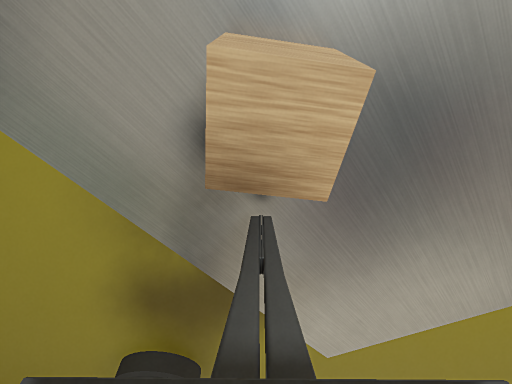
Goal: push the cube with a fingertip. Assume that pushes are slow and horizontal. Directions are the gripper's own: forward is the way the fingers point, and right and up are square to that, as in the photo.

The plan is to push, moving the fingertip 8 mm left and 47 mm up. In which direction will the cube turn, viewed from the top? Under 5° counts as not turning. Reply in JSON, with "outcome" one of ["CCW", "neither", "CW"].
{"outcome": "CW"}

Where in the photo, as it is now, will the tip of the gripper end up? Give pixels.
(242, 140)

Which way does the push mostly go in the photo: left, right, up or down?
up

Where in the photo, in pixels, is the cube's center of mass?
(274, 113)

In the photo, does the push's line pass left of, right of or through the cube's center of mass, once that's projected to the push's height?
Left of it
